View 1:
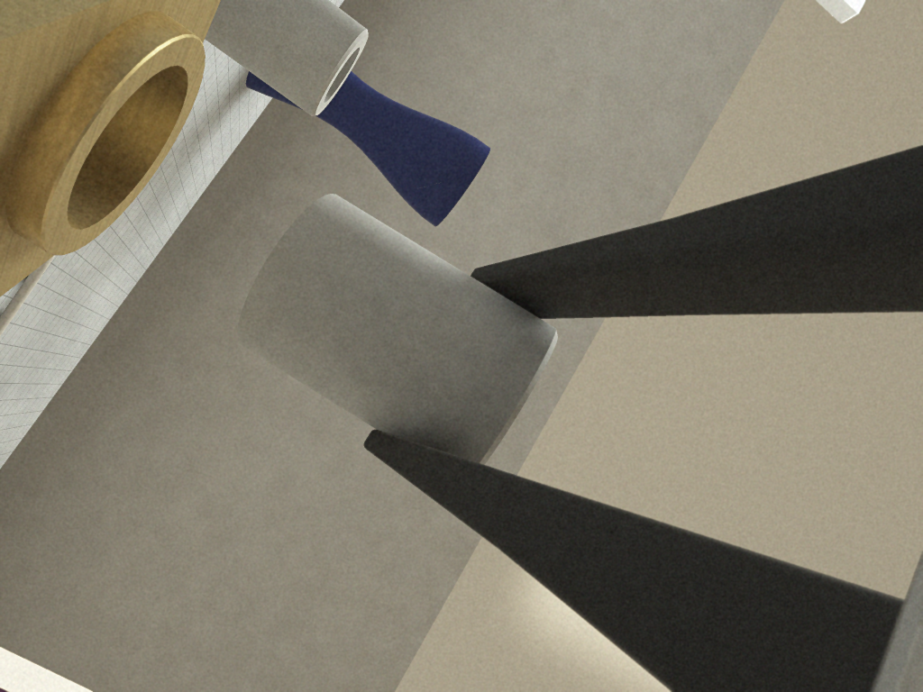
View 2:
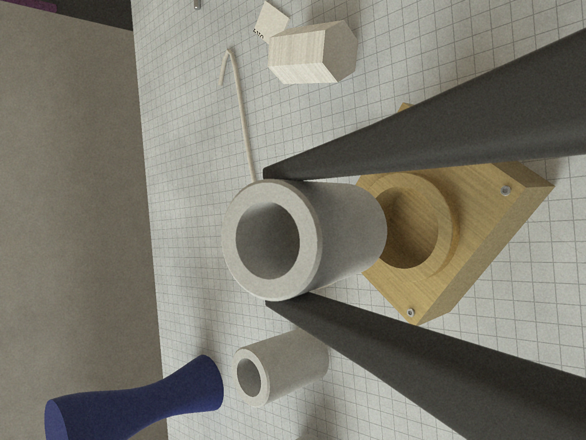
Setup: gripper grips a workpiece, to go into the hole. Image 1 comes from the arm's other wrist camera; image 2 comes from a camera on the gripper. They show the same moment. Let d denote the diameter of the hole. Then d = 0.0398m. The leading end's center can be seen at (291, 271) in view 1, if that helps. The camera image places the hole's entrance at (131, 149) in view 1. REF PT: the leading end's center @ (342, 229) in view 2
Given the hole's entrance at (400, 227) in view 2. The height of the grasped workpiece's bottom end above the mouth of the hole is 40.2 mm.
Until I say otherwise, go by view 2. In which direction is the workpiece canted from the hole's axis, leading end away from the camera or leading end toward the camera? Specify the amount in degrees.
away, 14 degrees
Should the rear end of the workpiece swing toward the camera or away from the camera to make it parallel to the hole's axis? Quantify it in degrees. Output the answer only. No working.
away, 14 degrees
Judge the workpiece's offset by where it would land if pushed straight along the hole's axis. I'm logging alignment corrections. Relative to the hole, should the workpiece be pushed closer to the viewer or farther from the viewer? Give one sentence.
It should be pushed closer to the viewer.
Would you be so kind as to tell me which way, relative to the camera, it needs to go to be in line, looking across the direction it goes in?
Toward the camera
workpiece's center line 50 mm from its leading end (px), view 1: (485, 390)
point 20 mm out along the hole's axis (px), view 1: (216, 206)
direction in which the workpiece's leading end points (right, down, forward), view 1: [-0.85, -0.52, 0.03]
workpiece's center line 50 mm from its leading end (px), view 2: (278, 238)
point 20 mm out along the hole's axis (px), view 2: (375, 231)
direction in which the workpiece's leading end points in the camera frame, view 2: [0.53, -0.04, 0.85]
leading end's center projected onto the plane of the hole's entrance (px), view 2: (395, 222)
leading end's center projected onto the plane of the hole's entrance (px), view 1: (125, 162)
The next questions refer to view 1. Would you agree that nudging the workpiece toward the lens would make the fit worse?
No
